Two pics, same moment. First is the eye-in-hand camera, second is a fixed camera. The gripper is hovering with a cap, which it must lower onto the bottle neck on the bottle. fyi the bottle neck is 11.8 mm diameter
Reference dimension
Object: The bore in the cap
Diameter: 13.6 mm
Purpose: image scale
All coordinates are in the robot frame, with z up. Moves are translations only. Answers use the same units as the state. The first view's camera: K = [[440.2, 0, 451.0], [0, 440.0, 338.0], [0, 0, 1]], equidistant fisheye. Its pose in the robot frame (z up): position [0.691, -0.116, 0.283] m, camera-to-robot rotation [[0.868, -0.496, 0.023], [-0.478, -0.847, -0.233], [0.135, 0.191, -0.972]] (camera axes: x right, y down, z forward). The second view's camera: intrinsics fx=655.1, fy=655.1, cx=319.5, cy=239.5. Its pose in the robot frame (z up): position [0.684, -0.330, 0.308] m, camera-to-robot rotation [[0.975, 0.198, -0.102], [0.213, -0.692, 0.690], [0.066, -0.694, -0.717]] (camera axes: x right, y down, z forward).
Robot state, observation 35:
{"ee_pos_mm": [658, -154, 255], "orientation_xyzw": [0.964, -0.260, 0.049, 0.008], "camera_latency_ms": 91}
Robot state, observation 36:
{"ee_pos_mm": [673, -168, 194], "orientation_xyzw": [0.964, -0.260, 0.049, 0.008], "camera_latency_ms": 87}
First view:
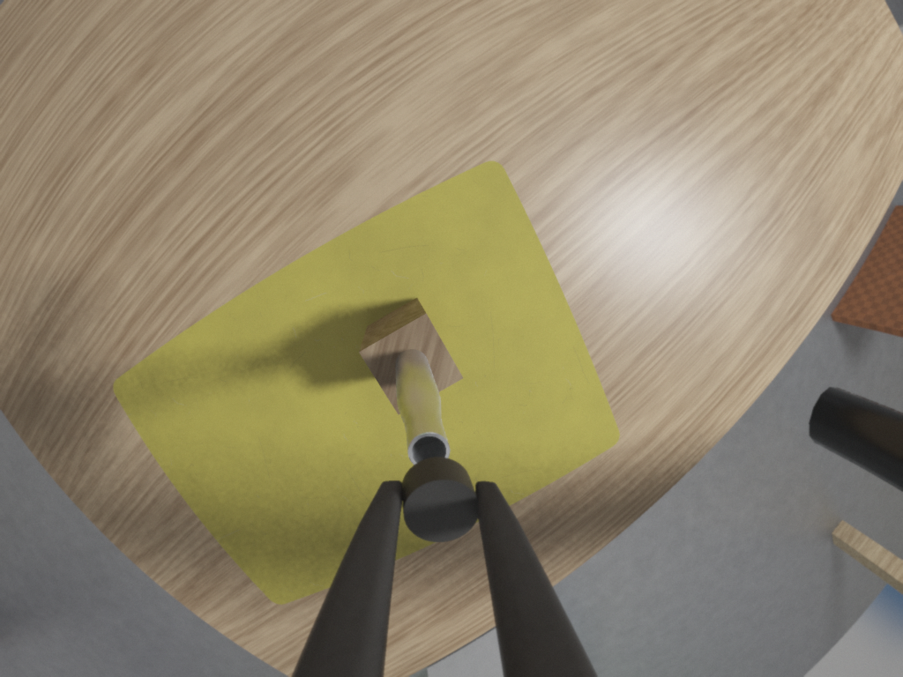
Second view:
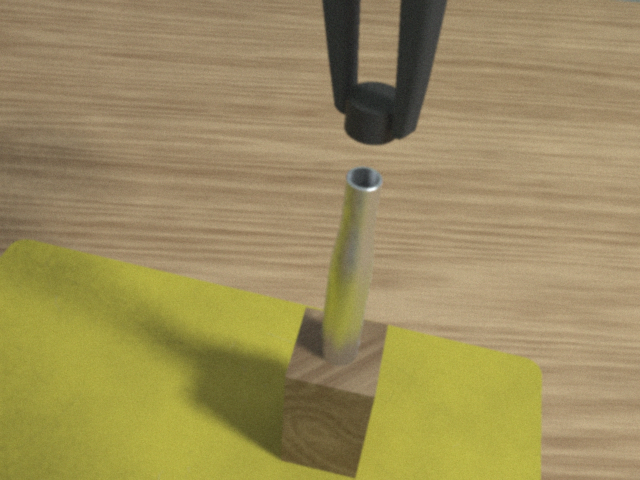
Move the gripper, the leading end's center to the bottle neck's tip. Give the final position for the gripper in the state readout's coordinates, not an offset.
[673, -168, 175]
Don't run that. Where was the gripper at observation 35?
[658, -154, 255]
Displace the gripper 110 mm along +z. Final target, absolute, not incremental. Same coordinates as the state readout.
[673, -168, 304]
